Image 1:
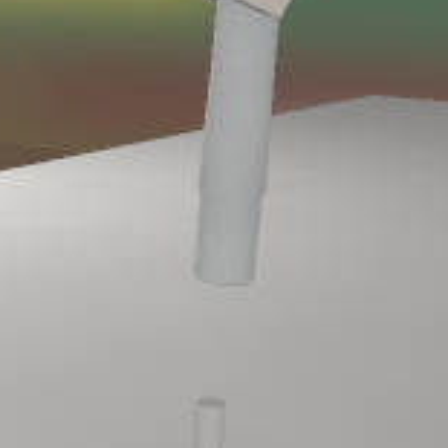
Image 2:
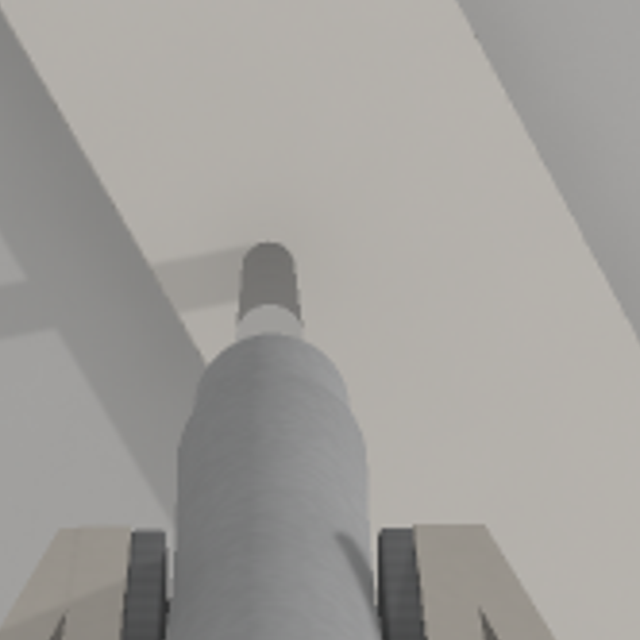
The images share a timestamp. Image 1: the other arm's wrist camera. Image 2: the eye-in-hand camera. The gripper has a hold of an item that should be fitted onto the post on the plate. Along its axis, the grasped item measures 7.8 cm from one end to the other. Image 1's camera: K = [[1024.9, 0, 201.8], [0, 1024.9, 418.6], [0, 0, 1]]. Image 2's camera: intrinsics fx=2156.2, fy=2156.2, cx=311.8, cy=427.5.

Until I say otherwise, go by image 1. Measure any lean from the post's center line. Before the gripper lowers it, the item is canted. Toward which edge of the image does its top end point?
Right

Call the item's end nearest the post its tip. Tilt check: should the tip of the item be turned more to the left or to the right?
right

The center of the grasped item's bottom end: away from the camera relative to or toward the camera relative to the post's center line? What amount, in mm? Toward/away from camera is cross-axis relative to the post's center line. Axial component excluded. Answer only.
Away, 0.5 mm
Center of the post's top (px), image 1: (210, 402)
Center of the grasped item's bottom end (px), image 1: (223, 278)
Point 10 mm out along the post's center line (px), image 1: (212, 347)
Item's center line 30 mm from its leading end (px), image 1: (240, 89)
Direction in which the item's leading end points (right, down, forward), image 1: [-0.08, 0.93, 0.37]
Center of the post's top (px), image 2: (269, 338)
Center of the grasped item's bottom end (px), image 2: (271, 408)
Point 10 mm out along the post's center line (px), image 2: (270, 359)
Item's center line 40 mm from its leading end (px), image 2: (273, 602)
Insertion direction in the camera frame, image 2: [-0.02, -0.19, 0.98]
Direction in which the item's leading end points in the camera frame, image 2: [-0.02, -0.23, 0.97]
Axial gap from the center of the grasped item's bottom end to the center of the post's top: 21.9 mm
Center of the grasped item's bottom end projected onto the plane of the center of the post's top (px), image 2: (270, 356)
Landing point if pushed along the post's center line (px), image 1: (217, 401)

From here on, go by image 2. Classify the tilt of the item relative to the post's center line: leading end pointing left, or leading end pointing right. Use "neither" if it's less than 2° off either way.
neither
